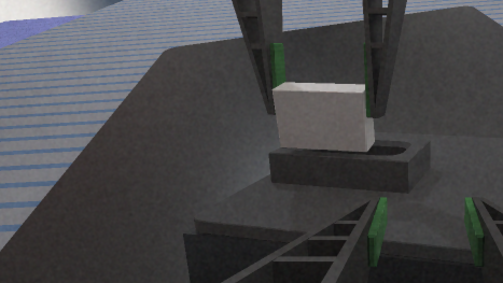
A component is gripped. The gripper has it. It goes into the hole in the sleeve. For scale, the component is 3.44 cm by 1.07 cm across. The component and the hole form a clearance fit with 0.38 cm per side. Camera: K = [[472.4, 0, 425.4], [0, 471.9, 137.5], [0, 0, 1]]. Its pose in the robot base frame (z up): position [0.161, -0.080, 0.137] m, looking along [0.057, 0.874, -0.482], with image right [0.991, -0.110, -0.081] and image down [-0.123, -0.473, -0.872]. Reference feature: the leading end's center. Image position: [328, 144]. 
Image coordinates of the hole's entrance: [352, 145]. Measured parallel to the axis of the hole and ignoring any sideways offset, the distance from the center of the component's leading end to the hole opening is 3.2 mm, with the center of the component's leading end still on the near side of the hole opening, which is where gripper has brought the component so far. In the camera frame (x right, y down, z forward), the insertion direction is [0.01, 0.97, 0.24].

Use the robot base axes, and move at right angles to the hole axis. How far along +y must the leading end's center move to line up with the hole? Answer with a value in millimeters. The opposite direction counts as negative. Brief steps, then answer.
Move right ≈ 9.5 mm, along [0.99, 0.08, -0.11]
Move farther from the camera ≈ 8.1 mm, along [-0.10, 0.97, -0.24]
y: 9.5 × 0.08 + 8.1 × 0.97 = 8.6 mm
Answer: +8.6
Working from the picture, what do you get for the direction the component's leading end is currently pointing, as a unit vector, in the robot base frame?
[-0.07, -0.11, -0.99]
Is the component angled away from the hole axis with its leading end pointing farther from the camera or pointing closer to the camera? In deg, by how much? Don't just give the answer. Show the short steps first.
If it were straight, the component would be seen about 76° from end-on
It's seen about 68° from end-on
Its tail end leans 76 - 68 = 8° closer to the camera, so its leading end points farther from the camera
Answer: farther, 8 degrees
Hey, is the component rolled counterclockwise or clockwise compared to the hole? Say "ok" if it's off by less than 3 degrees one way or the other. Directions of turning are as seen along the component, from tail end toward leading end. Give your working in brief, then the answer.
Across its leading end, its midline runs from [286, 142] to [371, 146]
Matched to the hole, that would run from [287, 141] to [370, 148]
So it's rolled about 4° counterclockwise
Answer: counterclockwise
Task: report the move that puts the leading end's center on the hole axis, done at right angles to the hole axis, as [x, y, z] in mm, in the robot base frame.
[8.6, 8.5, -3.0]
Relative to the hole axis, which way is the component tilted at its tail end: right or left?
left
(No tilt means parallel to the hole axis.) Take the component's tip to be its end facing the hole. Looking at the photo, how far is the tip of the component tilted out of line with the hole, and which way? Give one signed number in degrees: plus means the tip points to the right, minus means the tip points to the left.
2°
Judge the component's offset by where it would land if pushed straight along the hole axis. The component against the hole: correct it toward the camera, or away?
away
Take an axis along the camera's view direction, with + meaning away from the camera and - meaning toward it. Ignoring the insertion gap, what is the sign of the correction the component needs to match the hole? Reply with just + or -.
+
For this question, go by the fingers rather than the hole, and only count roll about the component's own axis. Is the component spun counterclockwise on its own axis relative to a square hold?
yes
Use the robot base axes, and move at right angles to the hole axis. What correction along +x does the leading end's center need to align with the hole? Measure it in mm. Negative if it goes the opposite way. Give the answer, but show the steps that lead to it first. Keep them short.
Move right ≈ 9.5 mm, along [0.99, 0.08, -0.11]
Move farther from the camera ≈ 8.1 mm, along [-0.10, 0.97, -0.24]
x: 9.5 × 0.99 + 8.1 × -0.1 = 8.6 mm
Answer: +8.6
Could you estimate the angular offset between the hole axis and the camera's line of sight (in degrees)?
75 degrees
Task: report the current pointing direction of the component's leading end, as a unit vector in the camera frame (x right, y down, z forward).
[0.02, 0.93, 0.37]
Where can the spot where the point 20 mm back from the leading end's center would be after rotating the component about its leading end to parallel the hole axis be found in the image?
[324, 92]
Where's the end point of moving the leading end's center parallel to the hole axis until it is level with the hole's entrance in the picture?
[328, 152]
